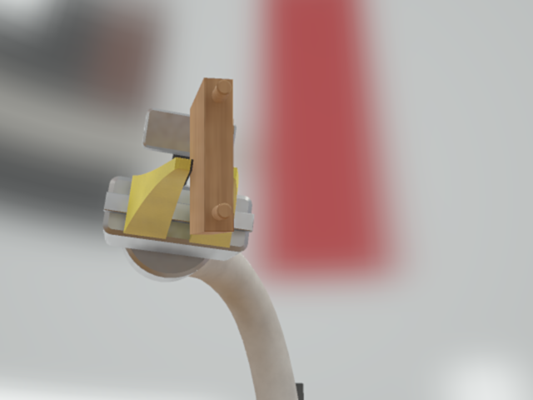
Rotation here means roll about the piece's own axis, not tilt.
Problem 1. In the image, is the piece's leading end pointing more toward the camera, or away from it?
Toward

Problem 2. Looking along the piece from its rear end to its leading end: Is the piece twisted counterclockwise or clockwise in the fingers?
Clockwise
